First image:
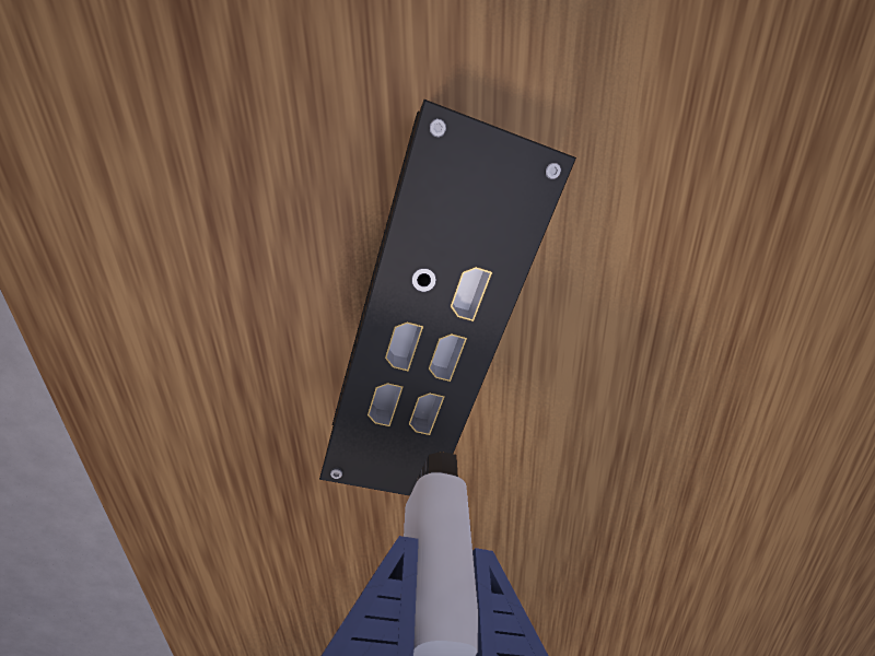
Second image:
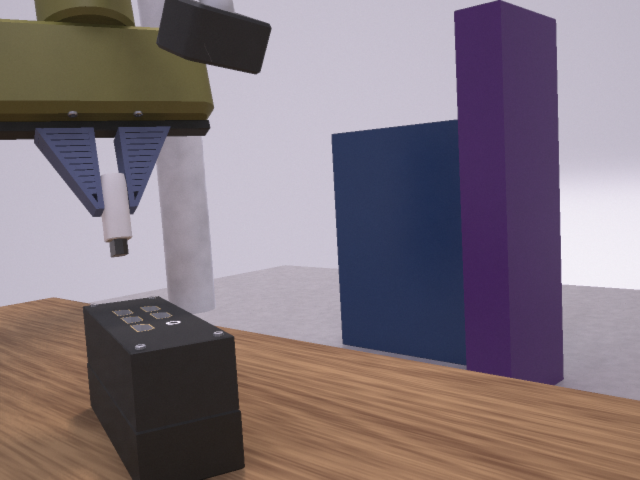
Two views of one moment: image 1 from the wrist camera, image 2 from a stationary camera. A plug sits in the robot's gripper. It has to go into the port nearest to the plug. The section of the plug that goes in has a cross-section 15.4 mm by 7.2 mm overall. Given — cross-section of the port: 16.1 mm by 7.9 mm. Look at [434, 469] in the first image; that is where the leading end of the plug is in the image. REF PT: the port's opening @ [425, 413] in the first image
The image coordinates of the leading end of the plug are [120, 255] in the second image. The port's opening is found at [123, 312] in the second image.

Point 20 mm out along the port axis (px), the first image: [429, 451]
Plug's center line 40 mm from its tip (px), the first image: [437, 640]
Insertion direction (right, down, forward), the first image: [-0.08, -0.39, 0.92]
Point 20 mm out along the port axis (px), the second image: [120, 276]
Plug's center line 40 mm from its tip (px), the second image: [111, 182]
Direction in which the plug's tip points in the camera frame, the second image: [0.13, 0.99, -0.07]
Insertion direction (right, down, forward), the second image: [0.06, 0.99, 0.09]
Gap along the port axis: 31.8 mm
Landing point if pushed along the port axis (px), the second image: [125, 313]
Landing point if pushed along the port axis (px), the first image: [427, 405]

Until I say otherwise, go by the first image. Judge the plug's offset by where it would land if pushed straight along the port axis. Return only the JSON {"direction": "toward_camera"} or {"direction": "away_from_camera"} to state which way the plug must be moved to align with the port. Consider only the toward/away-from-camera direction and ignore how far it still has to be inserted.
{"direction": "away_from_camera"}

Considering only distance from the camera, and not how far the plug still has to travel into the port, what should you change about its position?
Move it farther from the camera

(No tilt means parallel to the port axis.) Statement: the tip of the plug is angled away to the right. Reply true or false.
true

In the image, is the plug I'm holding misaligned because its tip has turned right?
Yes

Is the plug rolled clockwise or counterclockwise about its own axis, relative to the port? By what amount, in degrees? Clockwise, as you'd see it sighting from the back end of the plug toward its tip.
0°

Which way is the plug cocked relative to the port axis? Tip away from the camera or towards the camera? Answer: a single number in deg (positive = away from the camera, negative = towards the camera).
-9

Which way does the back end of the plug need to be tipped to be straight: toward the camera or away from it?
The back end needs to be tipped toward the camera.

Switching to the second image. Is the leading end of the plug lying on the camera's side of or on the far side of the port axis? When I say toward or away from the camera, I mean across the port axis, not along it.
Camera's side

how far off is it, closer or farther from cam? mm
closer, 3.5 mm
